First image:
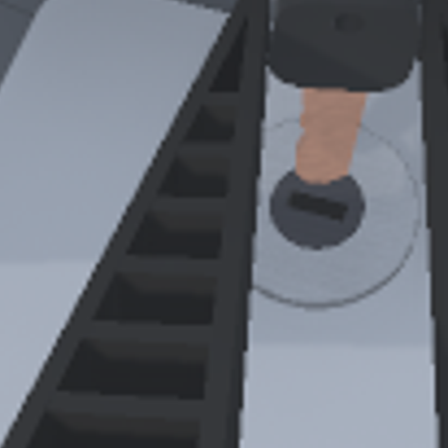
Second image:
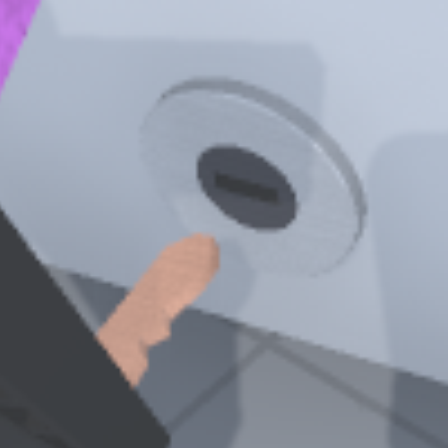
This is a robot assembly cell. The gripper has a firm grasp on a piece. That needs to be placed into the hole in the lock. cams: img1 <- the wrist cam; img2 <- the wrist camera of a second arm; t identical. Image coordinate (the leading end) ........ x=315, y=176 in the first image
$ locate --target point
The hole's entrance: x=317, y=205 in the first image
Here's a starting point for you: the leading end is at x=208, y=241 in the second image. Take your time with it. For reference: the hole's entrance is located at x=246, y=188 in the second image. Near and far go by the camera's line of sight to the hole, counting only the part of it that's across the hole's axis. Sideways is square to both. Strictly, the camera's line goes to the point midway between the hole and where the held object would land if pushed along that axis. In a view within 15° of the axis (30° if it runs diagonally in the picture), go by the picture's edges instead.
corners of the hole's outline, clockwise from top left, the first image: x=290, y=189, x=348, y=205, x=343, y=221, x=285, y=206
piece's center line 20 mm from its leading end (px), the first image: x=331, y=102
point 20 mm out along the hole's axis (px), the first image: x=315, y=145
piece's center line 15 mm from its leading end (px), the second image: x=143, y=324
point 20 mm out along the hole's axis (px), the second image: x=173, y=290
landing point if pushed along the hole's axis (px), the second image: x=246, y=187
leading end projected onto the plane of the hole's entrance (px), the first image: x=316, y=206
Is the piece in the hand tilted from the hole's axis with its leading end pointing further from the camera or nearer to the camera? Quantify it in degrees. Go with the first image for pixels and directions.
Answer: nearer, 3.4 degrees
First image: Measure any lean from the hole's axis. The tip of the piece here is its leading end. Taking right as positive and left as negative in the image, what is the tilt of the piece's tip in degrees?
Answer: -6.6°
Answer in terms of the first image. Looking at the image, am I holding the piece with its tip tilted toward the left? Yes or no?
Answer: Yes
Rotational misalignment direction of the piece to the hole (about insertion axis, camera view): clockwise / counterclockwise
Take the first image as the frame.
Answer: counterclockwise
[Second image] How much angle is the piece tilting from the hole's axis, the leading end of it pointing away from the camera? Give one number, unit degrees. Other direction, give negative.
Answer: -7.2
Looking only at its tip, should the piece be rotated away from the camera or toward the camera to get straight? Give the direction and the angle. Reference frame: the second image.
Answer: Away from the camera, 7.2°
